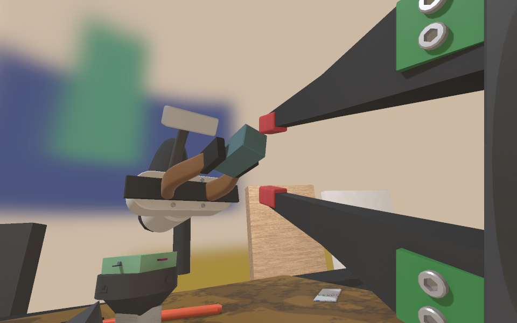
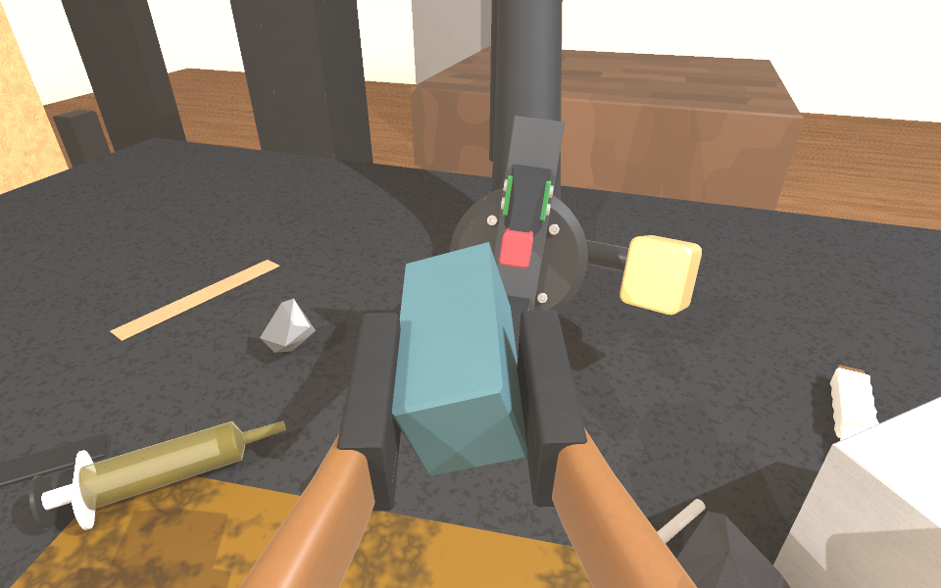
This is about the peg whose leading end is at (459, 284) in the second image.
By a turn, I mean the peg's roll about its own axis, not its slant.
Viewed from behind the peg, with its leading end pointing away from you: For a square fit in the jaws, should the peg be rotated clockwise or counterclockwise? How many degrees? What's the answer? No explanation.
clockwise, 16.5°
